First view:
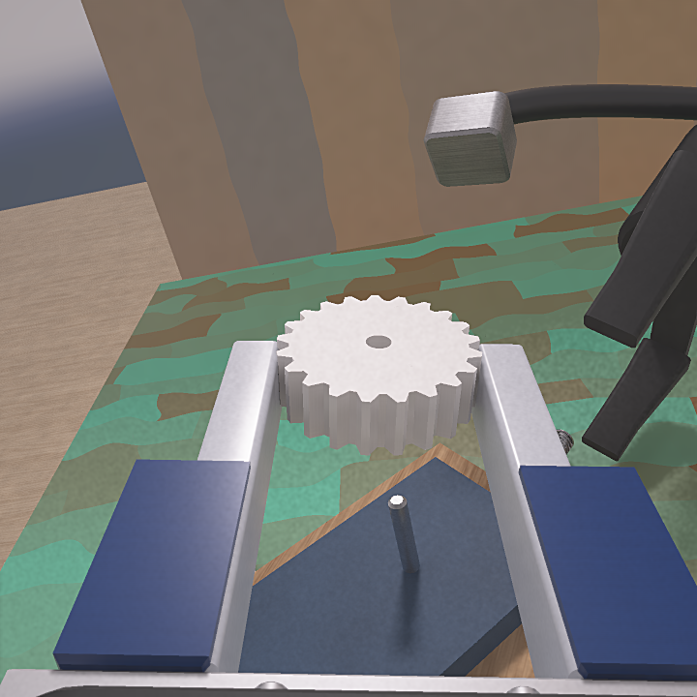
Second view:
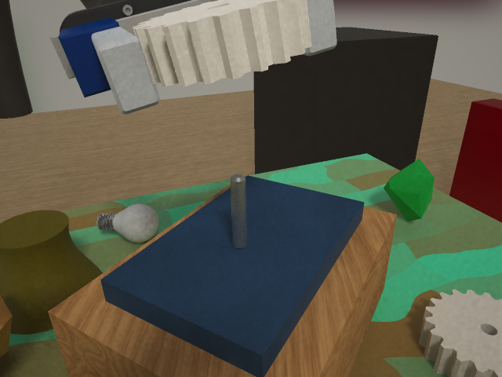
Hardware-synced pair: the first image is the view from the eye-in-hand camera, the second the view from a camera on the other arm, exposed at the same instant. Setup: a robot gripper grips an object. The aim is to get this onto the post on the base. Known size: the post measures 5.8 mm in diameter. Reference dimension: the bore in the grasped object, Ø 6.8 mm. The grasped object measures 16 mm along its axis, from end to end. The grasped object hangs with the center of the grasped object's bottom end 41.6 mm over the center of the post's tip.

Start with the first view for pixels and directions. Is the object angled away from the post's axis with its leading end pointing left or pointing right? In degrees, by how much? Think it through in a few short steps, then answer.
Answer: Leading end at (376, 391)
10 mm back along its center line: (377, 360)
If it were straight, that would be at (370, 360)
The difference has a component of 7.6 px right
At about 3.8 px/mm, that's 7.6 / 3.8 = 2.0 mm
Its tail end leans asin(2.0 / 10) = 12° that way, so its leading end points left
Answer: left, 12°

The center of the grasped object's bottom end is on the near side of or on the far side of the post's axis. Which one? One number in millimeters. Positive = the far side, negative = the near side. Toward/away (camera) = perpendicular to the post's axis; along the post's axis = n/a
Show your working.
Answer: The first view: leading end at (376, 391), post at (396, 499)
The second view: leading end at (230, 58), post at (237, 175)
Let g be the gap along the axis, d the offset away from the first view's camera, and s the offset to the right in the first view
s ≈ 0.9 mm
In the first view it looks 29.1 mm out along the axis: 0.71 g + 0.7 d = 29.1
In the second view it looks 38.0 mm out along the axis: 0.91 g - 0.37 d - 0.18 s = 38.0
Solving: g = 41.7 mm, d = -0.7 mm
Answer: -0.7

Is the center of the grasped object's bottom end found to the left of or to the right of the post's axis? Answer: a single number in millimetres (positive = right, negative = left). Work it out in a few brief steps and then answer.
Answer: Leading end at (376, 391), post at (396, 499)
Gap along the axis ≈ 41.6 mm
Pushed straight on, it lands at (400, 501)
Its miss has a component of 3.0 px right
Scale that way ≈ 3.29 px/mm
Offset = 3.0 / 3.29 = 0.9 mm
Answer: 0.9
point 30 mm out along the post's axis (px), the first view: (380, 423)
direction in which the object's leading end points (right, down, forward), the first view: [-0.01, 0.85, 0.52]
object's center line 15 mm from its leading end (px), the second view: (219, 8)
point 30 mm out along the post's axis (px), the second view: (235, 94)
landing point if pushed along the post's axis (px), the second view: (234, 175)

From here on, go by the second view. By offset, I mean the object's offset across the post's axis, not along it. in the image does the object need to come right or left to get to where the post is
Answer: right

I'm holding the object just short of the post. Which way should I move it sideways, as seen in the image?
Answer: Right.
